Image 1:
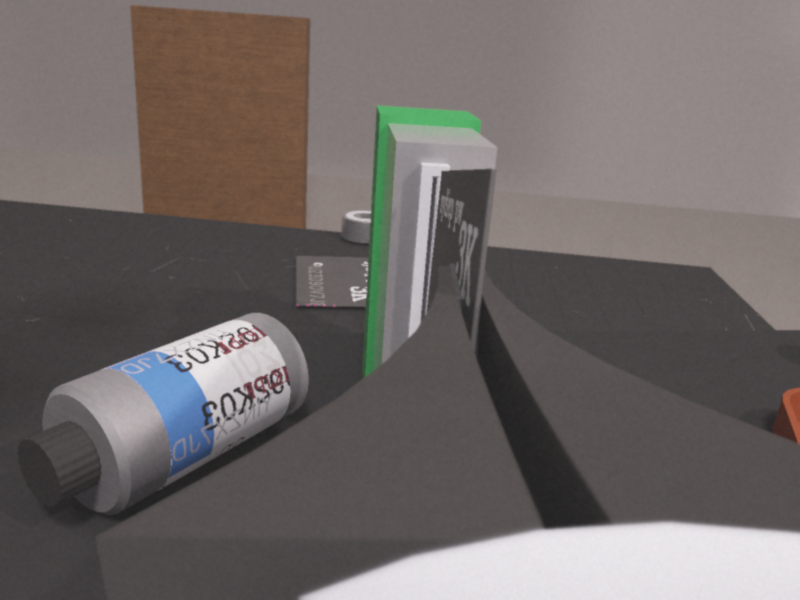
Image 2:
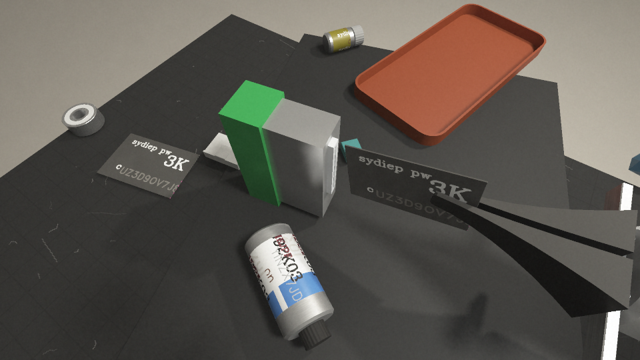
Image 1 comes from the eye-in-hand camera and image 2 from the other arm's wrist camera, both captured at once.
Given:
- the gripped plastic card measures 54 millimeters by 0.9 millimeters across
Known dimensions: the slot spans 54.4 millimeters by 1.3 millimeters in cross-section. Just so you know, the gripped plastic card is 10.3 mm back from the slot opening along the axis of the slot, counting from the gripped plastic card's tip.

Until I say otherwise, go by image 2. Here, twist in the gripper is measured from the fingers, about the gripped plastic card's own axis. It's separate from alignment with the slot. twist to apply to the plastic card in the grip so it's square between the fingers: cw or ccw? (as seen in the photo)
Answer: ccw

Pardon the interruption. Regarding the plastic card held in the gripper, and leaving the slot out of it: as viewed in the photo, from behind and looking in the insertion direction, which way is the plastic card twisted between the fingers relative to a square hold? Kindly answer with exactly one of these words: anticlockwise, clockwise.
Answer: clockwise

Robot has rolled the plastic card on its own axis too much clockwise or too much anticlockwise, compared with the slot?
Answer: clockwise

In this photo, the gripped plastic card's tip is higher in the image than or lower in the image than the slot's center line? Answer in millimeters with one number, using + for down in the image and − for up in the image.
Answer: -2.1

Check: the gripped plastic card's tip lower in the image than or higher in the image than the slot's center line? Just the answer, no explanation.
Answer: higher

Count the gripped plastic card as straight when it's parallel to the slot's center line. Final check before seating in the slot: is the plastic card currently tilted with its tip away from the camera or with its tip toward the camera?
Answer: It is tilted with its tip 10.4° away from the camera.

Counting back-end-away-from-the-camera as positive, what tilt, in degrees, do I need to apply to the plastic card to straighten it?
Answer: 10.4 degrees

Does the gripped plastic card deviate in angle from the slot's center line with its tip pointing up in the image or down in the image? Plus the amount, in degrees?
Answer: down, 3.1 deg

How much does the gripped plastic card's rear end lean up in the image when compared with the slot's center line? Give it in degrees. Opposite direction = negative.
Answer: 3.1

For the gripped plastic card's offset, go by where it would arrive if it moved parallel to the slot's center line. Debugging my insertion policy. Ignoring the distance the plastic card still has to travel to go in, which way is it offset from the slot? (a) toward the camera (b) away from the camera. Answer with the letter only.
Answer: a
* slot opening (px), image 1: (427, 267)
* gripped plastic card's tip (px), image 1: (432, 266)
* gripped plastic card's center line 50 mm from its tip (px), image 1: (451, 297)
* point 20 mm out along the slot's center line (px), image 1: (435, 290)
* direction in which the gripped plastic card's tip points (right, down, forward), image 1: [-0.03, -0.18, 0.98]
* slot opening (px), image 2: (334, 169)
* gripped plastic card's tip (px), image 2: (348, 171)
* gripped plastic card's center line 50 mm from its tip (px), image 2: (417, 191)
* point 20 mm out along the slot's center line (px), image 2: (360, 178)
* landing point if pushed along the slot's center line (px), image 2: (334, 166)
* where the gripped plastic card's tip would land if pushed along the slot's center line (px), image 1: (428, 255)
